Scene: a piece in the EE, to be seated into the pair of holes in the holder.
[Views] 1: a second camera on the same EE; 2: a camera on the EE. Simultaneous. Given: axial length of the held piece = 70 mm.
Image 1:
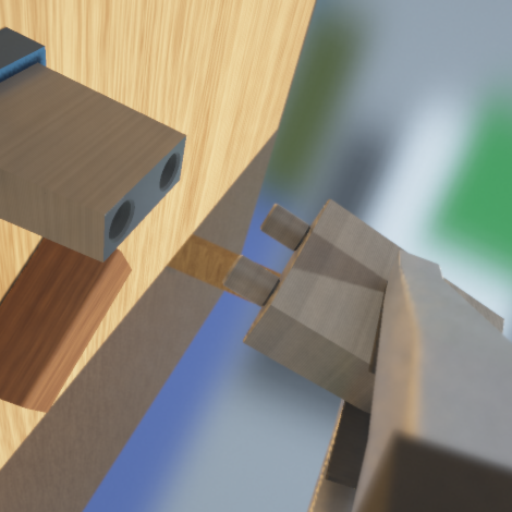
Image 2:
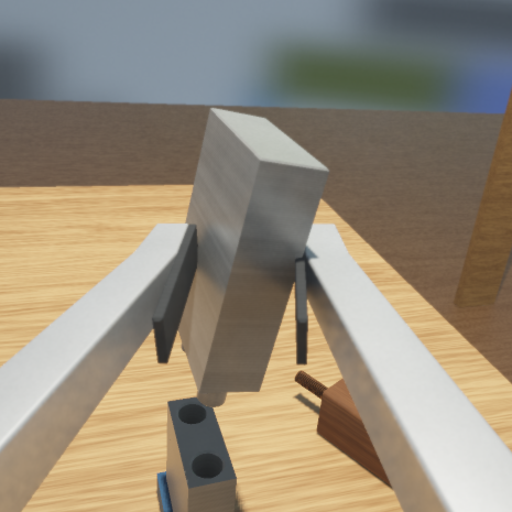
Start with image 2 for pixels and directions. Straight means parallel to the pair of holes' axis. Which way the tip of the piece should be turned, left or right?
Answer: It should be turned to the right.
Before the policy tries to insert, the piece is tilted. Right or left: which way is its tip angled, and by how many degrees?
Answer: Left, 10 degrees
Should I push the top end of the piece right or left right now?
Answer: Left
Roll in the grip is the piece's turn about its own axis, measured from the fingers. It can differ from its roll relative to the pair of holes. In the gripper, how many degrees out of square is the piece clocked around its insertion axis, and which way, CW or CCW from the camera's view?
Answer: 22° CCW
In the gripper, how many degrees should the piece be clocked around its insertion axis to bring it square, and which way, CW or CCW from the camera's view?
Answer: 22° CW
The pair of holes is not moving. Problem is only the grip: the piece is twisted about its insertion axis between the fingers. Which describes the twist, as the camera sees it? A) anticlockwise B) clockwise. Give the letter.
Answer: A
